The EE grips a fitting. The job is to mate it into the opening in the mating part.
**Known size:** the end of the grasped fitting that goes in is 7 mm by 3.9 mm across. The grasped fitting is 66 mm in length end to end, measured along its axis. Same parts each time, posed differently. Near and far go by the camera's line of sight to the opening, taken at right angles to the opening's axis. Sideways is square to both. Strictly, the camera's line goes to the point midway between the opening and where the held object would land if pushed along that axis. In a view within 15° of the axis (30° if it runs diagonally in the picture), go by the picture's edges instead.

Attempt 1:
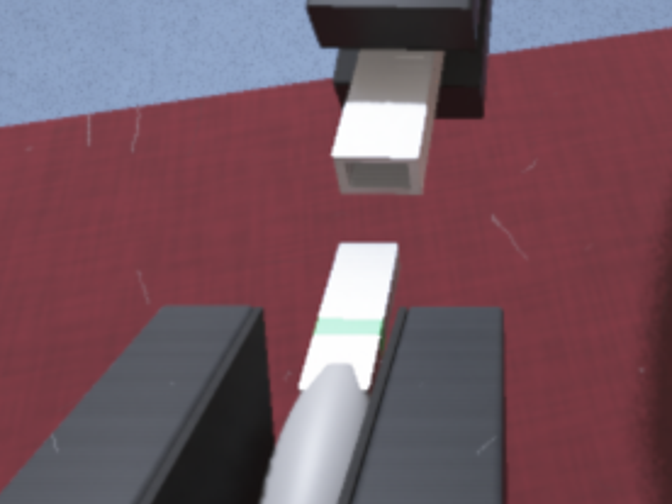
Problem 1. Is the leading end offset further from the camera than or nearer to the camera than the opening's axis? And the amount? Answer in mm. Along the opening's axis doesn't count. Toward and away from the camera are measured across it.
5 mm further
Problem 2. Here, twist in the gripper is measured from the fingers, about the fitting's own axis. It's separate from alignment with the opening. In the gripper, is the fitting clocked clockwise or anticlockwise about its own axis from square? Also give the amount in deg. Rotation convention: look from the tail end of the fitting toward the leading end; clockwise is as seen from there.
0.0 degrees
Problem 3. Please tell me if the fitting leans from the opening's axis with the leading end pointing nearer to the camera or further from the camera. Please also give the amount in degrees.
7.8 degrees further
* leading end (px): [371, 254]
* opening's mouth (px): [378, 175]
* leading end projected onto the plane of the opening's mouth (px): [381, 199]
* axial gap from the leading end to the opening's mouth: 8 mm

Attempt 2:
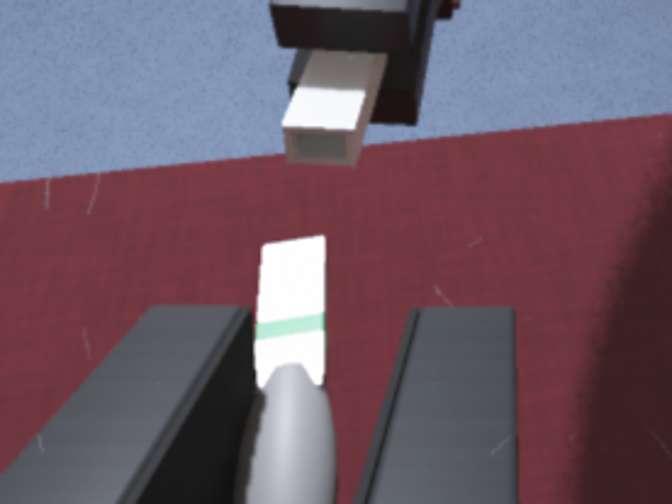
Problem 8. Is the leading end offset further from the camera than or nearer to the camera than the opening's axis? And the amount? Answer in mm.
7 mm nearer
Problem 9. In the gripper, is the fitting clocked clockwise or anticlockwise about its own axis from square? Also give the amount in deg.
0.3 degrees clockwise
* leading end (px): [296, 251]
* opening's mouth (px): [319, 145]
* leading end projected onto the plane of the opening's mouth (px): [341, 116]
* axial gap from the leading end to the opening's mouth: 26 mm

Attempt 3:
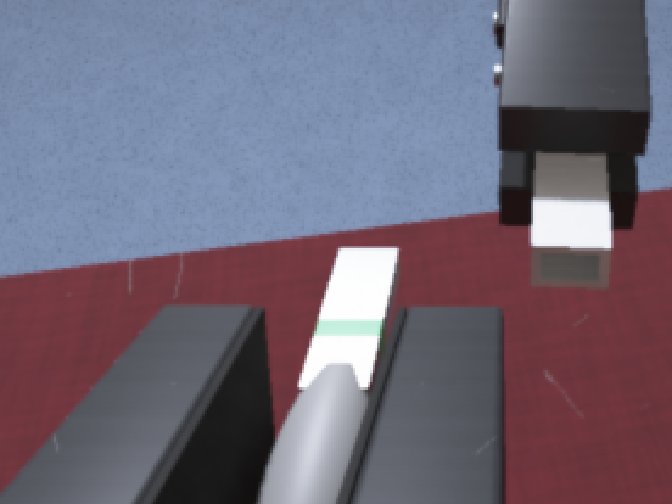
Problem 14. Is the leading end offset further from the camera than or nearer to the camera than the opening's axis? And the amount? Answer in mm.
4 mm nearer
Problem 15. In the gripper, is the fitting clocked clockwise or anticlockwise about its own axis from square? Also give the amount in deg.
0.0 degrees
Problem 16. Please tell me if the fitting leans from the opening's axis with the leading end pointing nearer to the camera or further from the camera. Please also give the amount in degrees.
0.0 degrees
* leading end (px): [371, 259]
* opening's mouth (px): [570, 267]
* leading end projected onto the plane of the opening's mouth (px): [380, 223]
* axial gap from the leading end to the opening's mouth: 6 mm

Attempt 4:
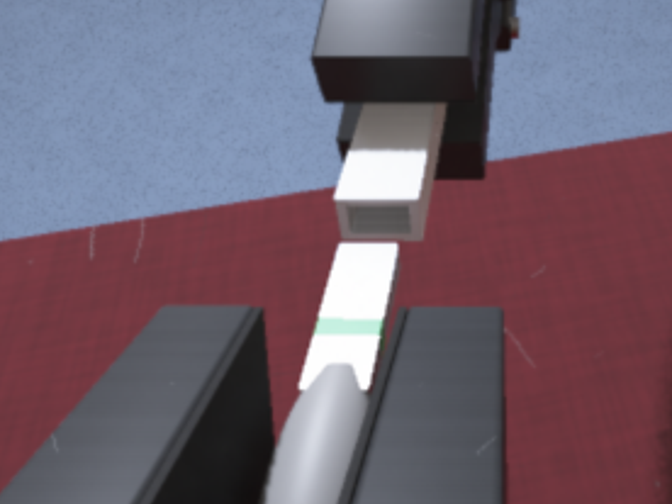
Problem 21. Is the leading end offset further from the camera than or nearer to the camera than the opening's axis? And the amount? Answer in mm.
0 mm
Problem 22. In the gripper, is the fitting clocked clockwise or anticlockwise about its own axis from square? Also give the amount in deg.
0.0 degrees
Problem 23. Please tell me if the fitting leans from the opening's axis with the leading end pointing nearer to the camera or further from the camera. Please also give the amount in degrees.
0.0 degrees
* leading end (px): [371, 254]
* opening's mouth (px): [379, 219]
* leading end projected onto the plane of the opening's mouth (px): [379, 219]
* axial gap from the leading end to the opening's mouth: 6 mm
